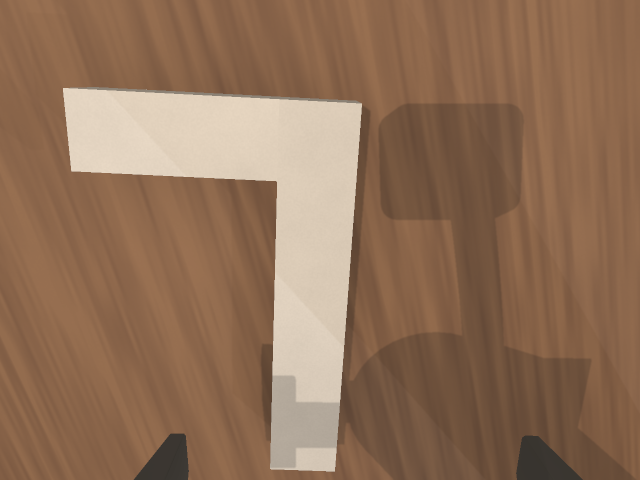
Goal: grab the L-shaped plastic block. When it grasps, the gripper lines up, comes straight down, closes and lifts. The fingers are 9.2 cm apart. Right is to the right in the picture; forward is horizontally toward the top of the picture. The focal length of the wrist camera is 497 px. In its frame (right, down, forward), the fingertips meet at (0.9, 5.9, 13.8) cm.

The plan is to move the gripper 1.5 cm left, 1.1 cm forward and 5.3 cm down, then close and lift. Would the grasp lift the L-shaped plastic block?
No

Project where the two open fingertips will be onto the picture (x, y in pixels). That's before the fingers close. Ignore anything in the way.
(181, 328) and (428, 330)

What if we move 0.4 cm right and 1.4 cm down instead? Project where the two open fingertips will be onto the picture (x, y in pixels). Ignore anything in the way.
(213, 420) and (516, 422)
